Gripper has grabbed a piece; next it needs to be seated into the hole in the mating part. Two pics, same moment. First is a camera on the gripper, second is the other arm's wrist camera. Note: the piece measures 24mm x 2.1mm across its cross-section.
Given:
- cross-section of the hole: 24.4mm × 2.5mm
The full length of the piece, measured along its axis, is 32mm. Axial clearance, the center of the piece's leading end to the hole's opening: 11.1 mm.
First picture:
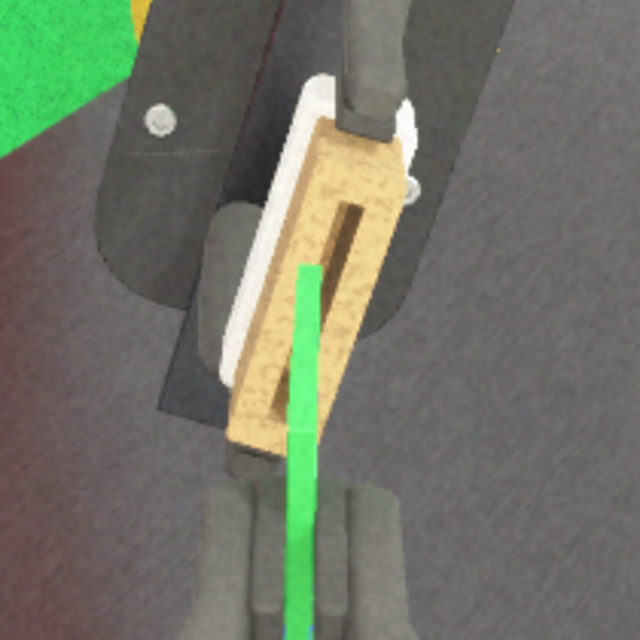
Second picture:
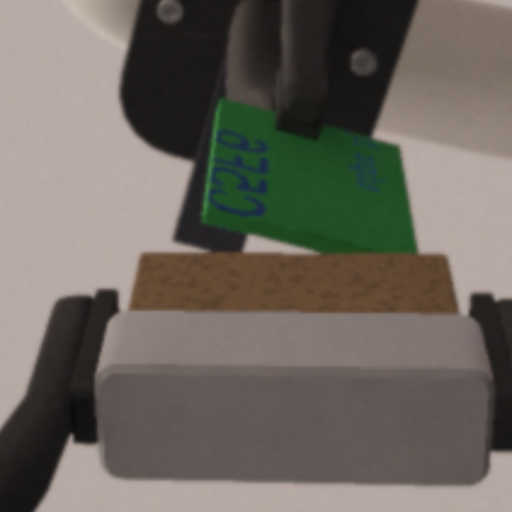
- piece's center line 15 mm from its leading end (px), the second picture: (309, 183)

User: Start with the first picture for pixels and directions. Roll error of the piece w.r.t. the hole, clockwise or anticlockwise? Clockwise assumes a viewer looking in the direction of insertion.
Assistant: anticlockwise

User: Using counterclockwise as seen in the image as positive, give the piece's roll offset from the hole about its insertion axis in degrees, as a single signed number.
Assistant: 16
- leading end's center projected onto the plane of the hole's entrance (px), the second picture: (312, 292)
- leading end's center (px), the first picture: (306, 385)
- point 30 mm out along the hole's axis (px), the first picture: (311, 466)
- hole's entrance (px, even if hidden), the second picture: (292, 292)
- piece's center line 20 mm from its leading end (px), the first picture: (302, 493)
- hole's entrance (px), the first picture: (314, 316)

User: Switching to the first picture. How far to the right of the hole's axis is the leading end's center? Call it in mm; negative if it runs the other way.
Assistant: -1
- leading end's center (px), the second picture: (311, 242)
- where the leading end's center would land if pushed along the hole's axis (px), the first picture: (308, 334)

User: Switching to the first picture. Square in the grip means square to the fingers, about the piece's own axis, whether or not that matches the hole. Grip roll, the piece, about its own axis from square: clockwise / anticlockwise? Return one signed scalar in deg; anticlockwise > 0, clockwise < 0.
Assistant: 0
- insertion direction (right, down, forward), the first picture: [0.10, -0.40, 0.91]

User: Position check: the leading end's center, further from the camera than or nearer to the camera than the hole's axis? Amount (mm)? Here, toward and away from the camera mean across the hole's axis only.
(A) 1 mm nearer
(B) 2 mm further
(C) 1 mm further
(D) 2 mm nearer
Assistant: B

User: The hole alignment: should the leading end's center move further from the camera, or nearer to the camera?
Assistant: nearer

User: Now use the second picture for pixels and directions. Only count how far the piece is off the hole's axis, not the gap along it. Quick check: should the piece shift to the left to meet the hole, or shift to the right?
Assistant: It should shift to the left.

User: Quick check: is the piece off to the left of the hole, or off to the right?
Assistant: It's off to the right.
